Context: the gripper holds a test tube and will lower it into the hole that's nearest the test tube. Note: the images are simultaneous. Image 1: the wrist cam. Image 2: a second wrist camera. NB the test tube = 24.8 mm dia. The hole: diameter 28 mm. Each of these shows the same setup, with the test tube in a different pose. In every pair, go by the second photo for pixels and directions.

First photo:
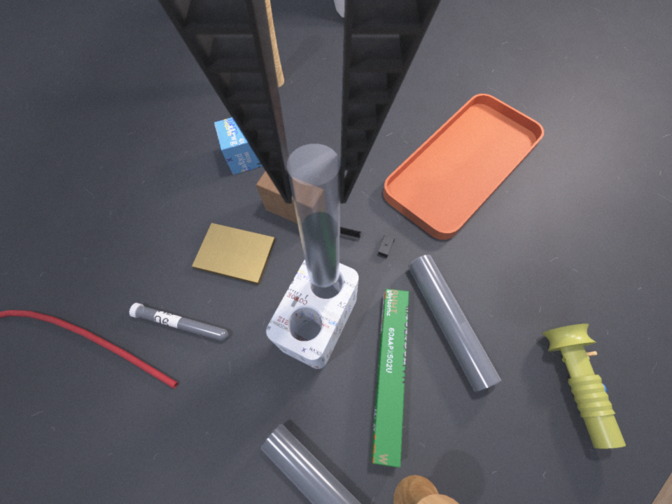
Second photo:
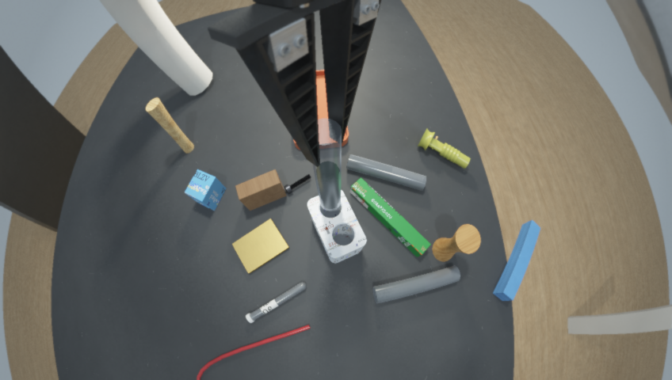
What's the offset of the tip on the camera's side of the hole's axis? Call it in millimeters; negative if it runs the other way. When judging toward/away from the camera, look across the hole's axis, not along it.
+1

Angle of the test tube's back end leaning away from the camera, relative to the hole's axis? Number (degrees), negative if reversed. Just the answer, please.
+2
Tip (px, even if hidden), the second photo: x=330, y=201
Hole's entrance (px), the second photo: x=330, y=207
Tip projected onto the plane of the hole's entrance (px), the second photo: x=330, y=208
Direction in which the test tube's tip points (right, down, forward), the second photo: [0.01, 0.43, 0.90]

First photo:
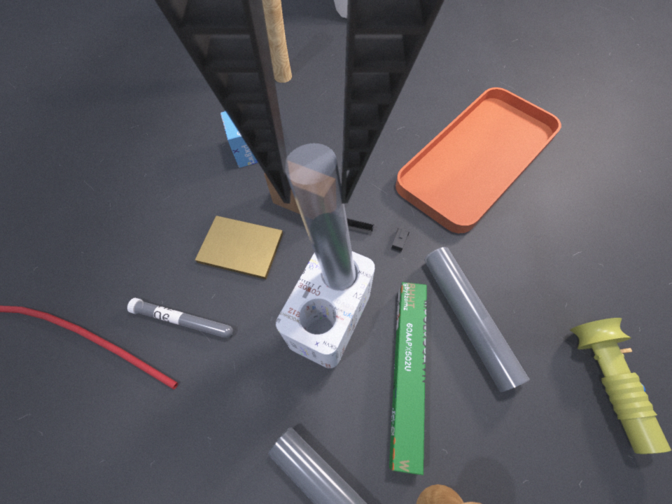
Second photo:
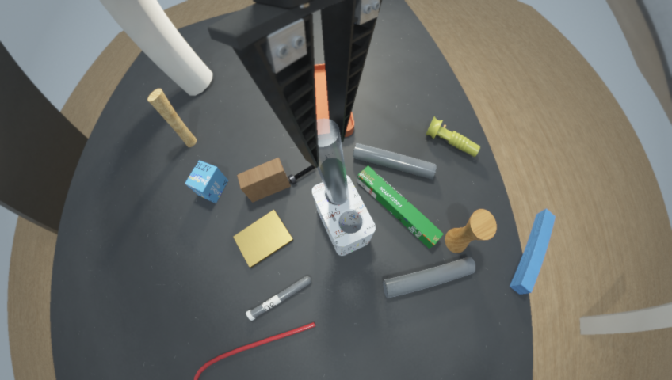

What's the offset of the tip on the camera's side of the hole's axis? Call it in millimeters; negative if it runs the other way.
+3

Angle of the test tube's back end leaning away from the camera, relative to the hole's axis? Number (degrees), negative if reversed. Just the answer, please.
-3
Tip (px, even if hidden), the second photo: x=338, y=194
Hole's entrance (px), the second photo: x=336, y=193
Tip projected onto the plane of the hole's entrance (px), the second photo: x=338, y=195
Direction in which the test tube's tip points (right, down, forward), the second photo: [0.10, 0.36, 0.93]

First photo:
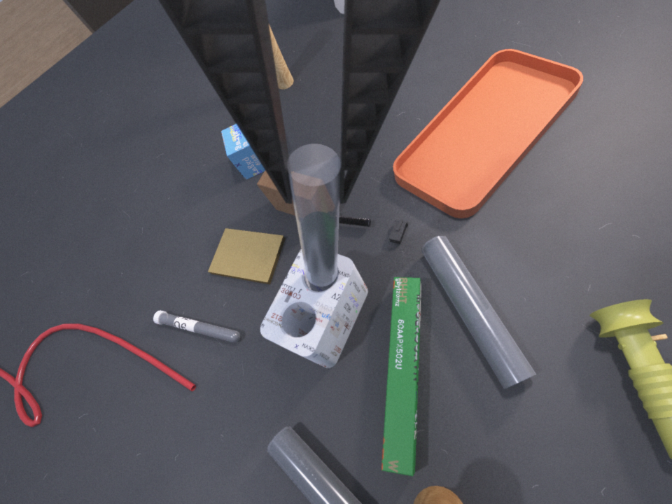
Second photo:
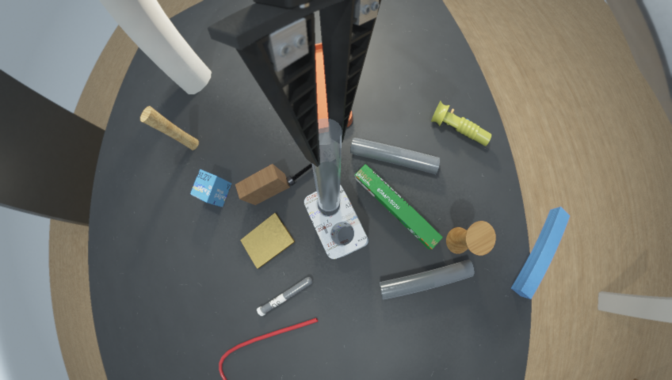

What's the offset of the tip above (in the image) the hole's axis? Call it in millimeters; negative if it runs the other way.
+2

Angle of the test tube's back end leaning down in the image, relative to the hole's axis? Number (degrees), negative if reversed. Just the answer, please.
-12
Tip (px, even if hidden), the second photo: x=328, y=201
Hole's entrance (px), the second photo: x=328, y=204
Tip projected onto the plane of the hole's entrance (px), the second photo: x=329, y=202
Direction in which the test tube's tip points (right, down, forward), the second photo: [0.00, 0.43, 0.90]
